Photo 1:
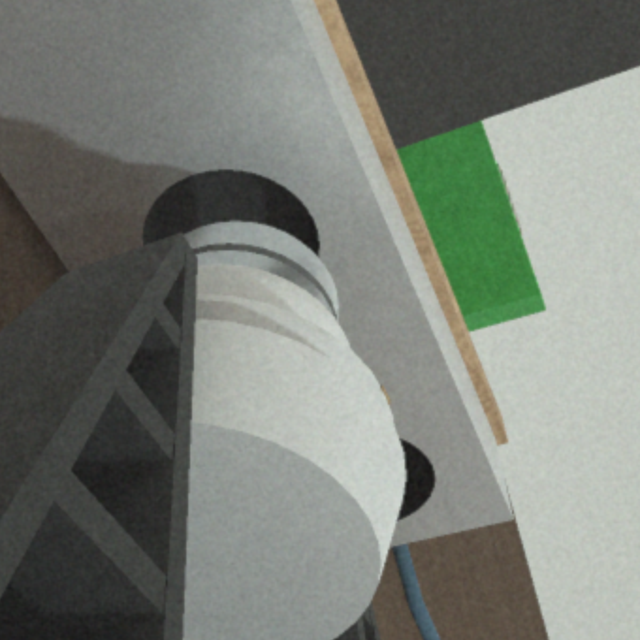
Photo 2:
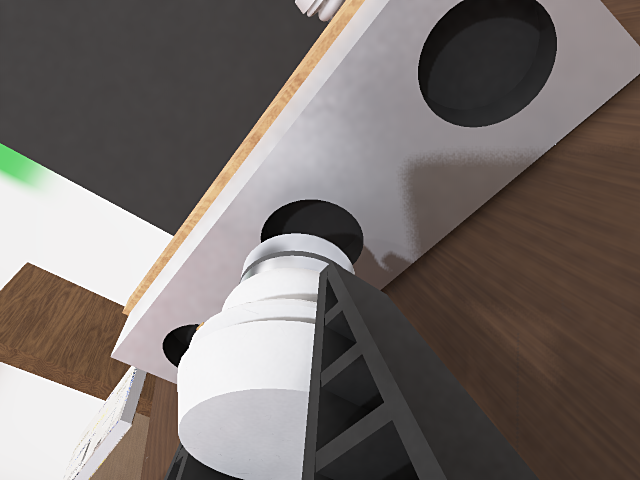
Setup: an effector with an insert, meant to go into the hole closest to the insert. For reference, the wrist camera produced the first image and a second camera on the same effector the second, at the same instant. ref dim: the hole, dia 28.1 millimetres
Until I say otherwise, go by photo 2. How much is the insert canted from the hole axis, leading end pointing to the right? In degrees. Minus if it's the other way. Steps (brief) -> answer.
Leading end at (299, 273)
30 mm back along its center line: (288, 381)
If it were straight, that would be at (291, 376)
The difference has a component of 2.3 px to the left
At about 5.07 px/mm, that's 2.3 / 5.07 = 0.5 mm
Its tail end leans asin(0.5 / 30) = 1° that way, so its leading end points to the right
So: +1

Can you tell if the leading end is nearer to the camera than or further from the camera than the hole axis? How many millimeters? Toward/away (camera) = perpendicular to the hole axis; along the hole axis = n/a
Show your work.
Photo 2: leading end at (299, 273), hole at (312, 242)
Photo 1: leading end at (242, 298), hole at (230, 245)
Let g be the gap along the axis, d the offset away from photo 2's camera, and s the offset to the right in photo 2
s ≈ -2.8 mm
In photo 2 it looks 7.7 mm out along the axis: 0.63 g + 0.78 d + 0.01 s = 7.7
In photo 1 it looks 7.2 mm out along the axis: 0.59 g - 0.33 d + 0.73 s = 7.2
Solving: g = 14.6 mm, d = -1.9 mm
So: nearer, 1.9 mm

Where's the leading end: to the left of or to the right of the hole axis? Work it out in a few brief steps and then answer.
Leading end at (299, 273), hole at (312, 242)
Gap along the axis ≈ 14.6 mm
Pushed straight in, it lands at (302, 236)
Its miss has a component of 10.3 px to the left
Scale that way ≈ 3.68 px/mm
Offset = 10.3 / 3.68 = 2.8 mm
So: left

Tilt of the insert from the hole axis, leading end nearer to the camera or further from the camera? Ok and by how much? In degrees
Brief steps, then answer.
If it were straight, the insert would be seen about 43° from end-on
It's seen about 46° from end-on
Its tail end leans 46 - 43 = 3° further from the camera, so its leading end points nearer to the camera
So: nearer, 3 degrees
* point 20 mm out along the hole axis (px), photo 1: (218, 330)
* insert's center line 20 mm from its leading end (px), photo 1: (223, 397)
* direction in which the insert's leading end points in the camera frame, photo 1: [0.08, -0.51, 0.86]
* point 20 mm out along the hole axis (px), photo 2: (309, 294)
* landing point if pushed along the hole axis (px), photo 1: (249, 239)

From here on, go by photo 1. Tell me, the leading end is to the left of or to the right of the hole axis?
right

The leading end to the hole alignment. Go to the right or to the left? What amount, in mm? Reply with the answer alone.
left, 2.8 mm
